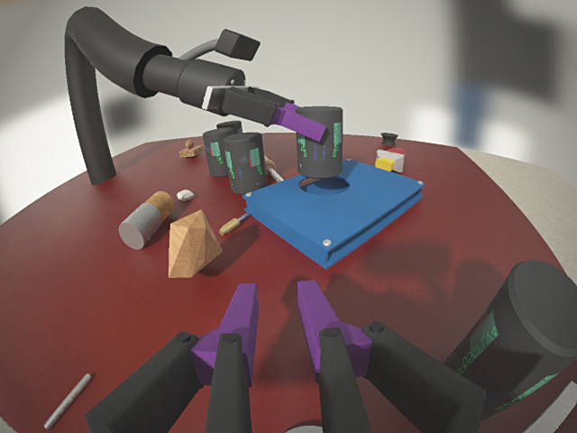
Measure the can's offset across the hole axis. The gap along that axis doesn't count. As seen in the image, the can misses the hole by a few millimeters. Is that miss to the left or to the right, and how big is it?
To the left, 5 mm
